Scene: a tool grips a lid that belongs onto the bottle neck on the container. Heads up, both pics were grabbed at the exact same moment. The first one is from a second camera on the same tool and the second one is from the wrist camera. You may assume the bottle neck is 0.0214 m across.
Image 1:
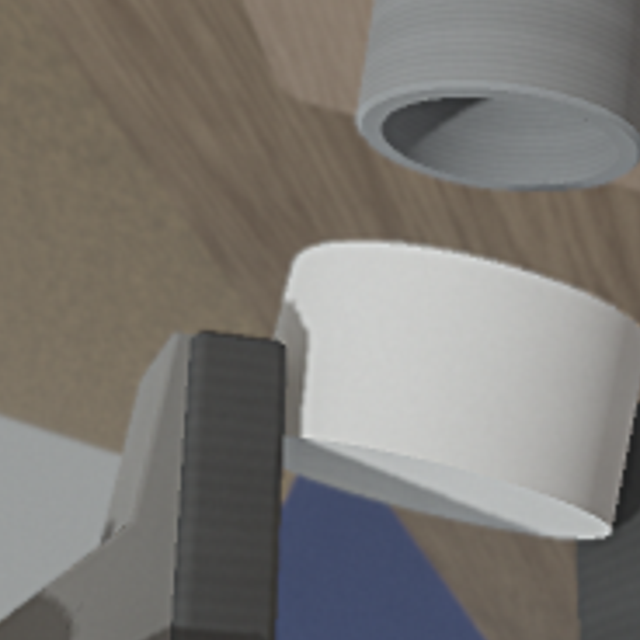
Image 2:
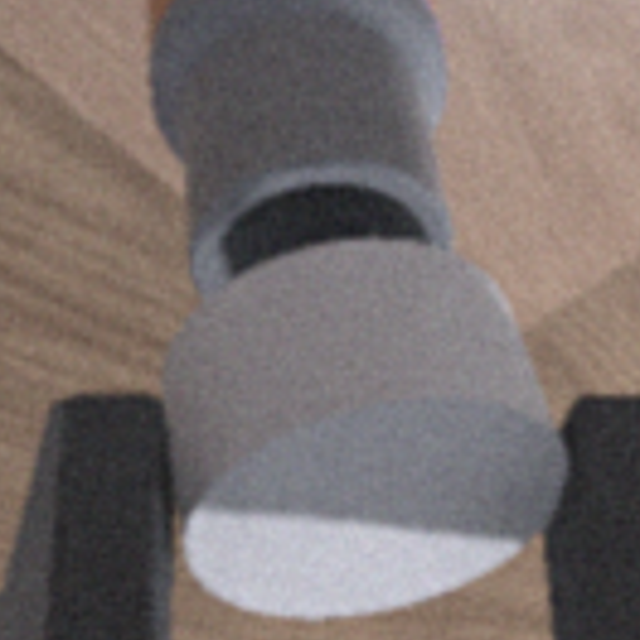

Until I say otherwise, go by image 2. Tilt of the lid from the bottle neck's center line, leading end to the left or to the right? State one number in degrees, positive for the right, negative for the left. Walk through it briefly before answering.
Leading end at [339, 366]
10 mm back along its center line: [368, 476]
If it were straight, that would be at [354, 480]
The difference has a component of 14.8 px to the right
At about 14.51 px/mm, that's 14.8 / 14.51 = 1.0 mm
Its back end leans asin(1.0 / 10) = 6° that way, so its leading end points to the left
Final answer: -6
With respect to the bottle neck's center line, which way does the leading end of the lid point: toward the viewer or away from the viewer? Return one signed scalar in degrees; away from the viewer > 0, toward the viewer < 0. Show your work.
If it were straight, the lid would be seen about 52° from end-on
It's seen about 52° from end-on
Its back end leans 52 - 52 = 0°
Final answer: 0
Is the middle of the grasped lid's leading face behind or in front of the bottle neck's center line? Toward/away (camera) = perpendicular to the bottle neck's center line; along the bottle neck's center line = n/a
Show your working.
Image 2: leading end at [339, 366], bottle neck at [322, 263]
Image 1: leading end at [469, 305], bottle neck at [498, 144]
Let g be the gap along the axis, d the offset away from image 2's camera, and s the offset to the right in image 2
s ≈ 0.2 mm
In image 2 it looks 7.7 mm out along the axis: 0.74 g + 0.68 d = 7.7
In image 1 it looks 11.8 mm out along the axis: 0.94 g - 0.34 d - 0.09 s = 11.8
Solving: g = 12.0 mm, d = -1.7 mm
Final answer: In front
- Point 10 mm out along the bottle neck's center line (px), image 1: [482, 273]
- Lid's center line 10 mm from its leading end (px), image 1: [438, 438]
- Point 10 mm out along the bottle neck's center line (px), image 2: [335, 360]
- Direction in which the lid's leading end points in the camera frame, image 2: [-0.22, -0.80, 0.56]
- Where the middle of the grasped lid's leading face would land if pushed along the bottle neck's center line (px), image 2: [323, 247]
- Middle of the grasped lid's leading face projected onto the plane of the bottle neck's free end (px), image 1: [489, 150]
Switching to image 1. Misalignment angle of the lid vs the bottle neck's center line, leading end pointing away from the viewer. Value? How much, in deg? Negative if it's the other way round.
0
